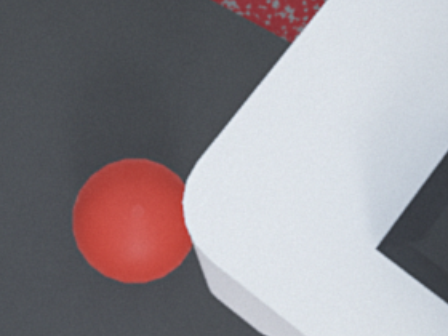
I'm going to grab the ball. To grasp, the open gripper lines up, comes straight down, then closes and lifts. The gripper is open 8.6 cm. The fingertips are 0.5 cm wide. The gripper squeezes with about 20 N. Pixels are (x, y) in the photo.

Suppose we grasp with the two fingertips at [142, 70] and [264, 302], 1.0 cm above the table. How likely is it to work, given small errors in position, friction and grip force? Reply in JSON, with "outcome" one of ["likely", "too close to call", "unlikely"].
{"outcome": "unlikely"}
